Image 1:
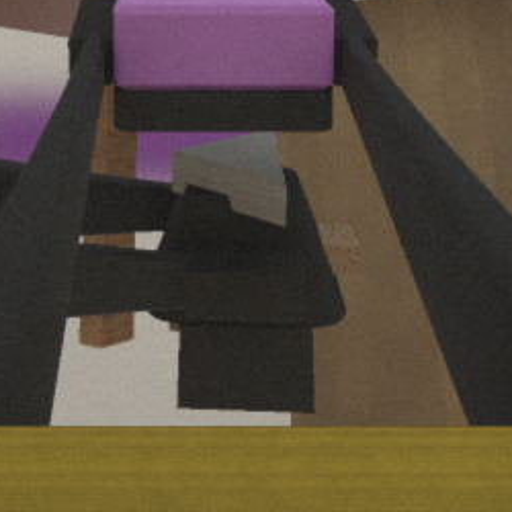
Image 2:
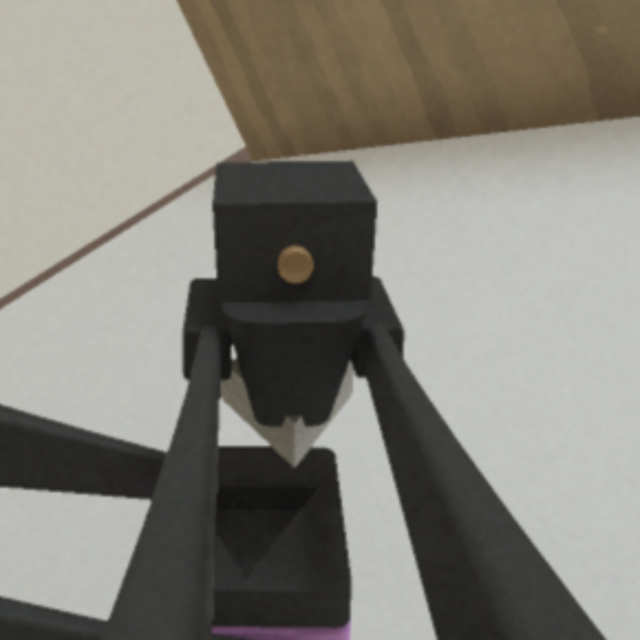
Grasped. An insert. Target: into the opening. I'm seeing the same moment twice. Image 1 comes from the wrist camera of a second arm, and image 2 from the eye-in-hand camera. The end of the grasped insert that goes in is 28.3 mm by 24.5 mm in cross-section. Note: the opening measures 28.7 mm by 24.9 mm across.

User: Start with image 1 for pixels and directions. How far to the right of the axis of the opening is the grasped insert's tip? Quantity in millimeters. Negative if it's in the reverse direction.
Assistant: +5.7
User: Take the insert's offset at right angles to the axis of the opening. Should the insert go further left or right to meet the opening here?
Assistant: left
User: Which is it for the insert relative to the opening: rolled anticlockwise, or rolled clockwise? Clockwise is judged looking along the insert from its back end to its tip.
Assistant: anticlockwise
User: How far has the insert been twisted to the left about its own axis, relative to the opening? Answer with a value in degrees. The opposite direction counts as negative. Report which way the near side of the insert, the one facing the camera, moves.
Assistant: +3
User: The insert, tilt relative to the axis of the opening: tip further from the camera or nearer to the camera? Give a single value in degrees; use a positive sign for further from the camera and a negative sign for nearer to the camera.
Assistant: 0
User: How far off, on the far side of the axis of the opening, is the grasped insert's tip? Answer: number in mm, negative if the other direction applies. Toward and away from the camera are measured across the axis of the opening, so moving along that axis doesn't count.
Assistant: +8.4
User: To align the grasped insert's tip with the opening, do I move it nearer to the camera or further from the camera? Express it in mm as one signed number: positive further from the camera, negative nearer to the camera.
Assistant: -8.4
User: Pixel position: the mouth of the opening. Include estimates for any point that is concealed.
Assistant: (218, 96)
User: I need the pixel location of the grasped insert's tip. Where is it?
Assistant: (243, 151)
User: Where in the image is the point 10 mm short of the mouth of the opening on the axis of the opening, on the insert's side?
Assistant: (218, 141)
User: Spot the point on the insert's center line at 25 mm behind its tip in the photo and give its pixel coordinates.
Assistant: (243, 257)
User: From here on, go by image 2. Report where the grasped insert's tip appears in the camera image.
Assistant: (288, 420)
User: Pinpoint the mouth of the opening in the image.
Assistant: (249, 508)
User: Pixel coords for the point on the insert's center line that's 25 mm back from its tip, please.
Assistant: (289, 306)
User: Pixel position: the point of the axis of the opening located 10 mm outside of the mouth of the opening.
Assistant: (249, 464)
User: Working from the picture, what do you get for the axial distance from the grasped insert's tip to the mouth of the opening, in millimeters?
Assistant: 15.9
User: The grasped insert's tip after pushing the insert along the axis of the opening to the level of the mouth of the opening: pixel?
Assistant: (288, 488)
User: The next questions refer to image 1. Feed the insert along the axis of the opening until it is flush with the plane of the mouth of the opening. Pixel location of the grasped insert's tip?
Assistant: (244, 83)
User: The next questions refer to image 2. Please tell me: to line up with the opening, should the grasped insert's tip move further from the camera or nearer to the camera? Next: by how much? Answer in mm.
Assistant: 6.3 mm nearer
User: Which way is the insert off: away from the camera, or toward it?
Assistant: away
